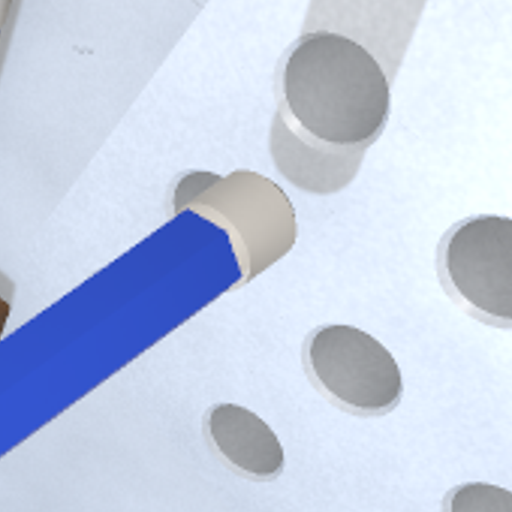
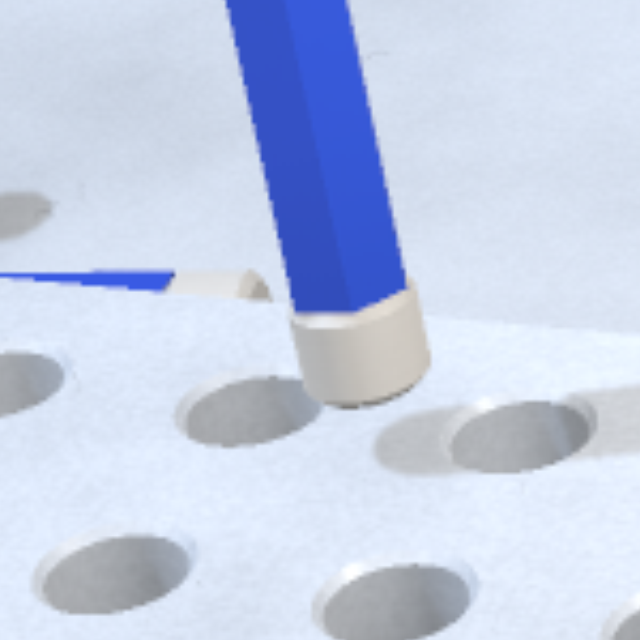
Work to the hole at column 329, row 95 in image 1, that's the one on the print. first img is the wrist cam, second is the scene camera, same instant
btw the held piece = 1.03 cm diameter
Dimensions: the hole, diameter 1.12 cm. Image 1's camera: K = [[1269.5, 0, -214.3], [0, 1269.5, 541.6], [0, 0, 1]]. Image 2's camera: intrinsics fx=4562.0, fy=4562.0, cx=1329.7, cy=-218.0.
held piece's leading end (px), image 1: (263,209)
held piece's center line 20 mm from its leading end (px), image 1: (122,311)
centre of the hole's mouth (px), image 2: (519,430)
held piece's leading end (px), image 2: (370,384)
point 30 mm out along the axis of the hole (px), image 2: (470,105)
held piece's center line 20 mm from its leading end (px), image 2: (321,159)
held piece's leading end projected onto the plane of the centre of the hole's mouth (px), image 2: (380,445)
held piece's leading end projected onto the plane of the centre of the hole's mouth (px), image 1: (297,181)

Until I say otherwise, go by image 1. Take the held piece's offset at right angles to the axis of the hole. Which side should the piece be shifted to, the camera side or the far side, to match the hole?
The camera side, 10 mm.

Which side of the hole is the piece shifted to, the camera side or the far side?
The far side, 10 mm.

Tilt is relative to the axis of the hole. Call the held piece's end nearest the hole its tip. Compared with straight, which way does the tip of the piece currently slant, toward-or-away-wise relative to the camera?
Toward the camera

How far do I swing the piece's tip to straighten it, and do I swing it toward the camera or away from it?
5°, away from the camera
